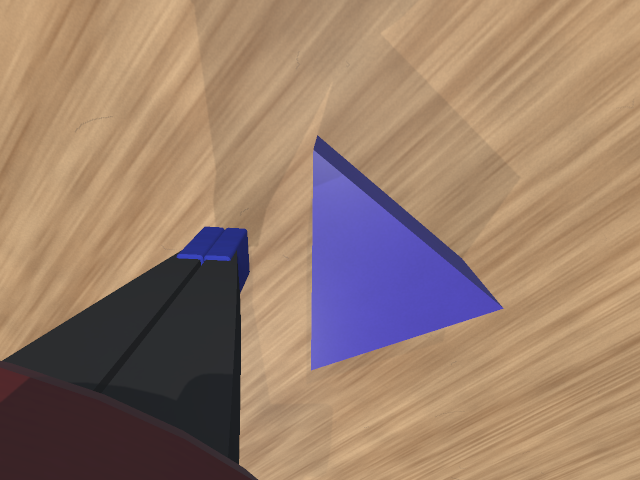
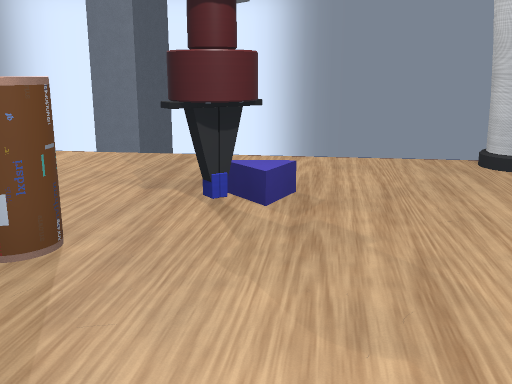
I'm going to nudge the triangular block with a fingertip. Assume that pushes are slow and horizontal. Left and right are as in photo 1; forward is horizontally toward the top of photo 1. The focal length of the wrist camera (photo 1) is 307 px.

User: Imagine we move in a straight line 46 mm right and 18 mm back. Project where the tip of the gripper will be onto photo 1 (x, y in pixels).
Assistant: [341, 290]

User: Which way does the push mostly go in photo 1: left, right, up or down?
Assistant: right

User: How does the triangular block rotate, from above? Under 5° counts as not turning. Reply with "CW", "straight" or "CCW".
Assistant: CCW
